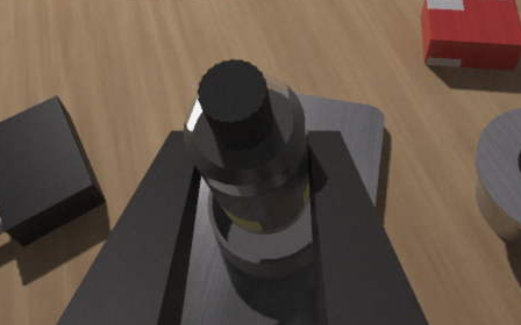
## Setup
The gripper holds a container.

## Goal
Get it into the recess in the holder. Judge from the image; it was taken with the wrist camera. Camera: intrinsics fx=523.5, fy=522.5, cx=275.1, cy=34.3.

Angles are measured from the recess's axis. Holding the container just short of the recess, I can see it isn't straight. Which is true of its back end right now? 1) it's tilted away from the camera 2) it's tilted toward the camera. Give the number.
2
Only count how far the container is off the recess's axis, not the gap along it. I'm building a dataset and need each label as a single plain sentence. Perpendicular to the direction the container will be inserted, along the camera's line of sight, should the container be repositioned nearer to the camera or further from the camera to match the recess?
It should be repositioned further from the camera.
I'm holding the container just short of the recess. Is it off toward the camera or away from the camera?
It's off toward the camera.
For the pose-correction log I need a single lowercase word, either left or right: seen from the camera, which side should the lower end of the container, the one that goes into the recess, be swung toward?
left
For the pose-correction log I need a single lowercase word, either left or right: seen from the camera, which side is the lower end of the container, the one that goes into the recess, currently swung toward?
right
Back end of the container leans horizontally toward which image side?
Left
